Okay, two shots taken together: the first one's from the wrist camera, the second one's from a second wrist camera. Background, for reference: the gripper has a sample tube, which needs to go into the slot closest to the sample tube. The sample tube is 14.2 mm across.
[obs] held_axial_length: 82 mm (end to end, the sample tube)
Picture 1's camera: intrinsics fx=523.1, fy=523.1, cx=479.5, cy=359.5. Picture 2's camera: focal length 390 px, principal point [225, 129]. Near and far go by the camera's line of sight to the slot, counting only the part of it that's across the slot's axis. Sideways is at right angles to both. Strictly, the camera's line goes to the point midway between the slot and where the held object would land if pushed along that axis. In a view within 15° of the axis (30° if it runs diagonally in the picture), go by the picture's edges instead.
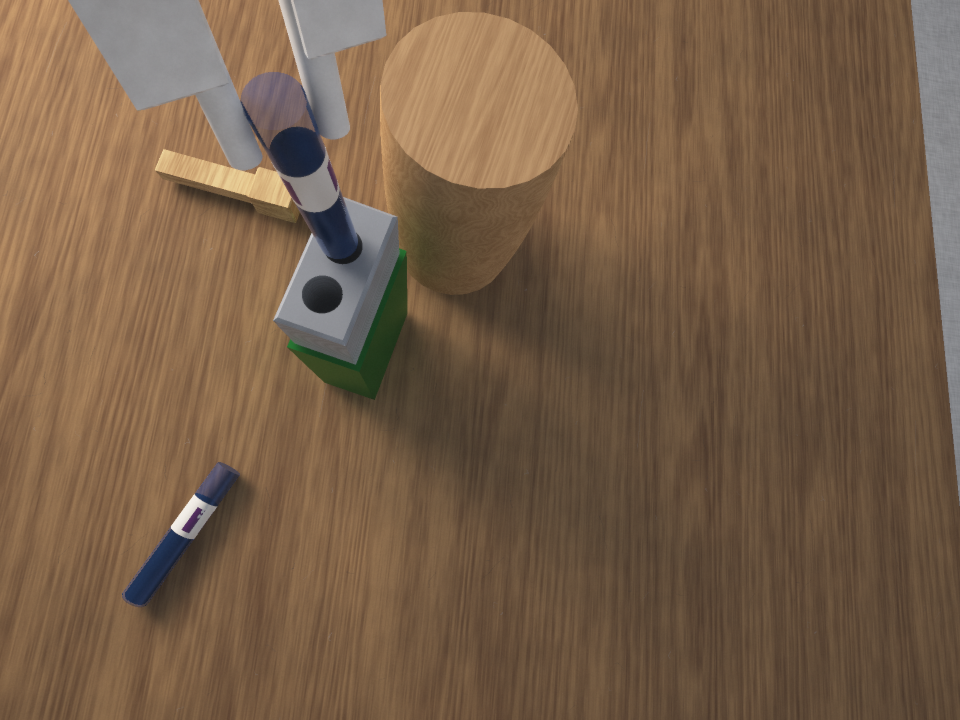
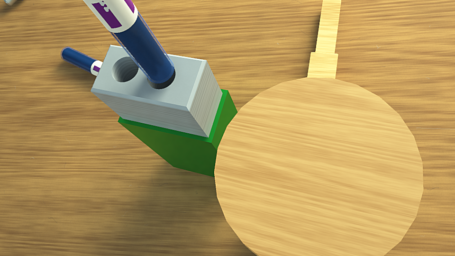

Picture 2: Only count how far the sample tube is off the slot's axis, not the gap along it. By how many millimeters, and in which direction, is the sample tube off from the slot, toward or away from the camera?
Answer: 1 mm away from the camera

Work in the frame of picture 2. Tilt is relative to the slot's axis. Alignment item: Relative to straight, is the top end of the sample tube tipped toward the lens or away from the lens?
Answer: The top end is tipped 3° away from the lens.

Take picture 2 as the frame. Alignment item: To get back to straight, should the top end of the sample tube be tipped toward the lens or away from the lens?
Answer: The top end should be tipped 3° toward the lens.

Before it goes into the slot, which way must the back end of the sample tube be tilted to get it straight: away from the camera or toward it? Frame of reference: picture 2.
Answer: The back end must be tilted 3° toward the camera.

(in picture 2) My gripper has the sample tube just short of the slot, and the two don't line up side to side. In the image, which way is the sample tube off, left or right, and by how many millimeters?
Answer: Right, 1 mm

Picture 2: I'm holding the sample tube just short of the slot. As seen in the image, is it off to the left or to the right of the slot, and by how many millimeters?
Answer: To the right, 1 mm
